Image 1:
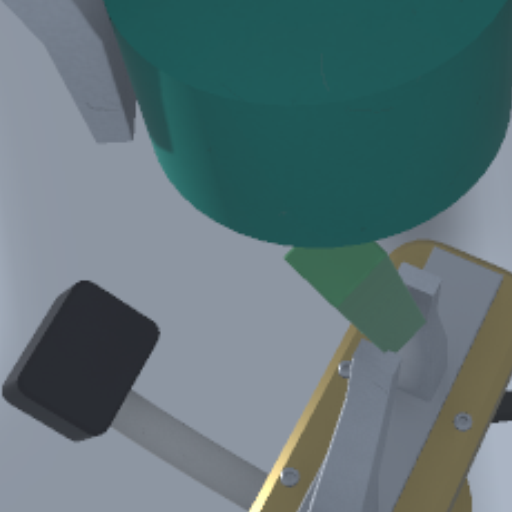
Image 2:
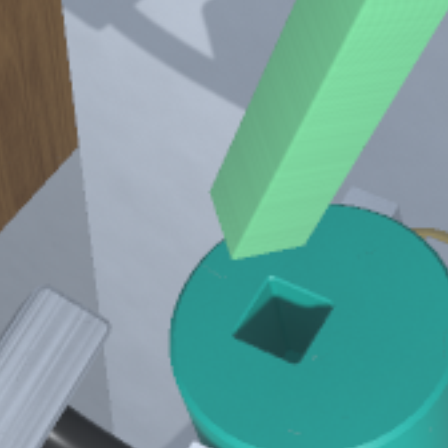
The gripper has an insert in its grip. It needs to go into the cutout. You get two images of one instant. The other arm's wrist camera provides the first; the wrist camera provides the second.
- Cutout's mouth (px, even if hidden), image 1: [317, 130]
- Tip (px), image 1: [334, 255]
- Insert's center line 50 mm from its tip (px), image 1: [373, 302]
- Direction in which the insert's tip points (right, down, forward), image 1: [-0.15, -0.17, -0.97]
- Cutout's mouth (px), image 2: [283, 319]
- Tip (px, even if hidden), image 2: [256, 218]
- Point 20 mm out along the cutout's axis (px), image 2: [266, 253]
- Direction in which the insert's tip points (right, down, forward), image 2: [-0.34, 0.49, 0.80]
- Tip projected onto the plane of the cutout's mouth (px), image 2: [282, 319]
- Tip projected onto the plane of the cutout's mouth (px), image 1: [316, 130]
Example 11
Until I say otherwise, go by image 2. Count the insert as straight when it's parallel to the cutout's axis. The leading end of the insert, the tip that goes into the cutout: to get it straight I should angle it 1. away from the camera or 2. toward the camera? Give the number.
2
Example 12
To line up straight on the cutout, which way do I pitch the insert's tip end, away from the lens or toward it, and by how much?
Toward the lens, 11°
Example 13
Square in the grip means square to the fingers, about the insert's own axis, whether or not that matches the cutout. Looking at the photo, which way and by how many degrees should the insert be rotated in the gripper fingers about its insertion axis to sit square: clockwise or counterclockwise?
clockwise, 20°
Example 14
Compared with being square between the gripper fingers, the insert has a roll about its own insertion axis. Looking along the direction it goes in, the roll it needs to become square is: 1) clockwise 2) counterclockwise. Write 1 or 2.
1
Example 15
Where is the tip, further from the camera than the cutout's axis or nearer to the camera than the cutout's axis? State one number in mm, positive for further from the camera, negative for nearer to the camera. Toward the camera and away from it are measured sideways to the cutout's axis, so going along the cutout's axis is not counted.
0
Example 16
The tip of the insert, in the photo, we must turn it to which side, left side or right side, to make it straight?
right
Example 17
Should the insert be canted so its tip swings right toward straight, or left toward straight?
Right
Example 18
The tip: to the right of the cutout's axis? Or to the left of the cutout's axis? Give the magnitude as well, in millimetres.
0 mm
